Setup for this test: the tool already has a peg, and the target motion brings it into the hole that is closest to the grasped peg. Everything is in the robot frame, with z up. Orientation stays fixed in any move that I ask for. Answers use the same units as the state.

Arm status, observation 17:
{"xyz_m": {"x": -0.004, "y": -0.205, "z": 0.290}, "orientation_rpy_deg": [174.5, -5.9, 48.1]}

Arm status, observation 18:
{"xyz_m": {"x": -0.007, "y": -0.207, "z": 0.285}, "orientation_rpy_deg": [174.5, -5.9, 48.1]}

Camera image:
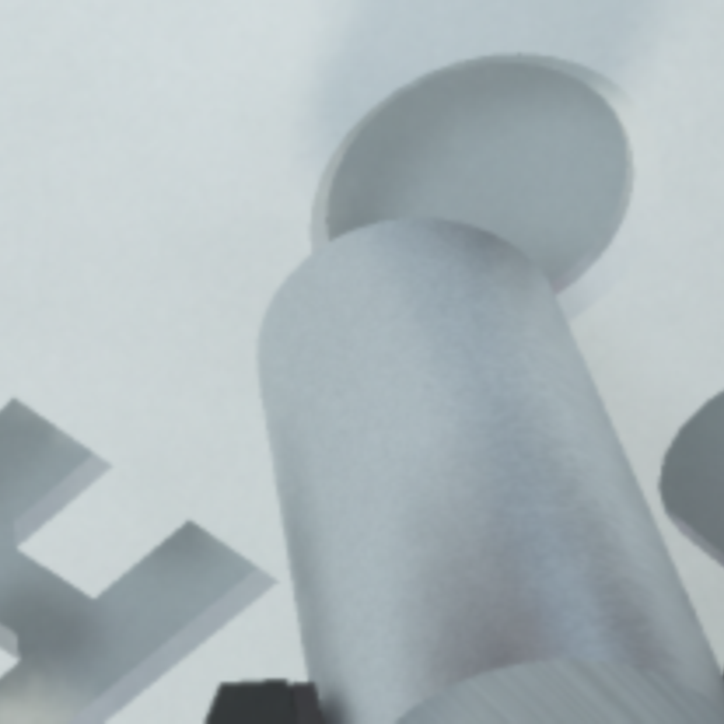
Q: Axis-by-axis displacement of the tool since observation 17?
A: {"x": -0.003, "y": -0.002, "z": -0.005}

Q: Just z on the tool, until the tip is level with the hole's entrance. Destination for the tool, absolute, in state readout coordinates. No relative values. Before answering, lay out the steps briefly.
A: Now at {"x": -0.007, "y": -0.207, "z": 0.285}
Move by {"x": 0.000, "y": 0.000, "z": -0.013}
x: -0.007 + 0.000 = -0.007
y: -0.207 + 0.000 = -0.207
z: 0.285 - 0.013 = 0.272
So: {"x": -0.007, "y": -0.207, "z": 0.272}

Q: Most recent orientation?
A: [174.5, -5.9, 48.1]

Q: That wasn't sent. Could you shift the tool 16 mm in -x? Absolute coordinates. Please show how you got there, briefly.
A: Now at {"x": -0.007, "y": -0.207, "z": 0.285}
Move by {"x": -0.016, "y": 0.000, "z": 0.000}
x: -0.007 - 0.016 = -0.023
y: -0.207 + 0.000 = -0.207
z: 0.285 + 0.000 = 0.285
So: {"x": -0.023, "y": -0.207, "z": 0.285}
